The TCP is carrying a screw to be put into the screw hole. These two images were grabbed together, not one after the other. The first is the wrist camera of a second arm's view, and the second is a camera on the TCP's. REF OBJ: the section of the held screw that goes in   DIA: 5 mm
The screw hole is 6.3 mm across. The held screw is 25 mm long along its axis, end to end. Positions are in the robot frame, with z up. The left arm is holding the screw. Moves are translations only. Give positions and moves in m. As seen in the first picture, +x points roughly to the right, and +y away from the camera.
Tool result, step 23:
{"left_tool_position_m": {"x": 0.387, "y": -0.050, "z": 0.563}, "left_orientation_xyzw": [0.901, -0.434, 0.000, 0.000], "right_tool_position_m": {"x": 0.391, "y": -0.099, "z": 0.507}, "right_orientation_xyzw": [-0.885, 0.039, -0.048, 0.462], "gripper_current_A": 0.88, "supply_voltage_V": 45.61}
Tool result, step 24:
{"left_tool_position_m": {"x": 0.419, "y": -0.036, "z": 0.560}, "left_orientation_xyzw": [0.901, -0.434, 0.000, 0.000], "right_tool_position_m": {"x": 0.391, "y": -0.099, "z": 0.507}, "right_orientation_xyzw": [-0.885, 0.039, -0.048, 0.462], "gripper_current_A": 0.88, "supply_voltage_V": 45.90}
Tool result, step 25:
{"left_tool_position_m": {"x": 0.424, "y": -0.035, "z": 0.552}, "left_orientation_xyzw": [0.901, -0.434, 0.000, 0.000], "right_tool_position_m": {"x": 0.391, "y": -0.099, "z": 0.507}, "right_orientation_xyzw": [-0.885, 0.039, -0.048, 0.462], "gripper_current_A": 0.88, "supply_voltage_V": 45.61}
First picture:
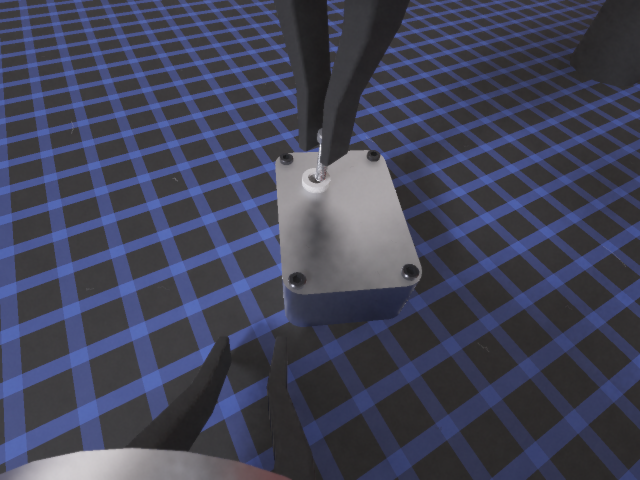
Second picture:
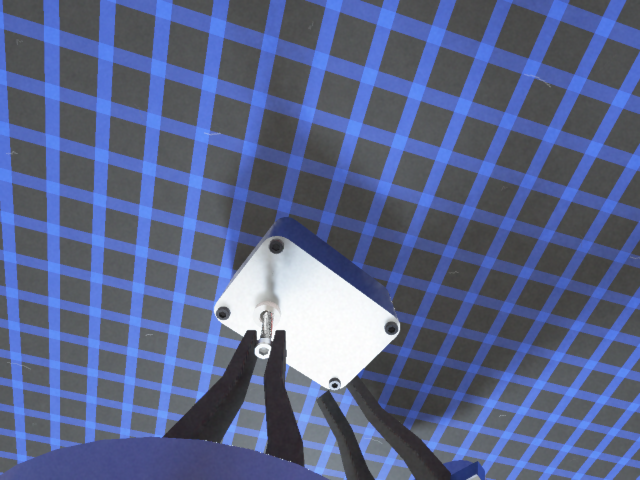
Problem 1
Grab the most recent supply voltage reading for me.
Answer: 45.61 V

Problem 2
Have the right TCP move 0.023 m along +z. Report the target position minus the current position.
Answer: {"x": 0.000, "y": 0.000, "z": 0.023}

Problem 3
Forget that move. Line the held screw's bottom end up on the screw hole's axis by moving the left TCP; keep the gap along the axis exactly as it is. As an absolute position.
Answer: {"x": 0.422, "y": -0.034, "z": 0.552}
